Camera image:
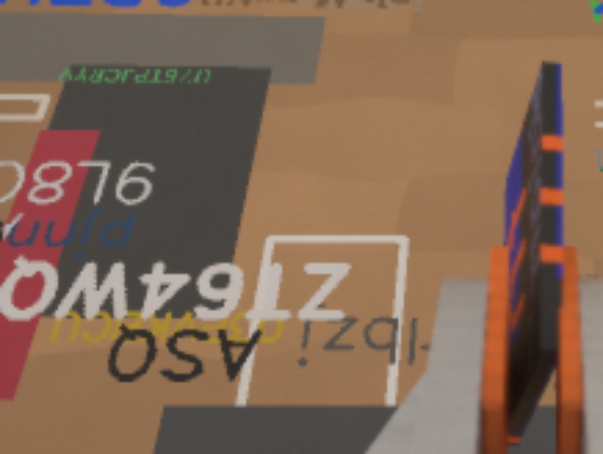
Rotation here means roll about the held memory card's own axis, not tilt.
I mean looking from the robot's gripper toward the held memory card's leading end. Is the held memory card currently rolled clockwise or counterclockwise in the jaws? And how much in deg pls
10° clockwise
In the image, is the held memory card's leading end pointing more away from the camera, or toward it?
away
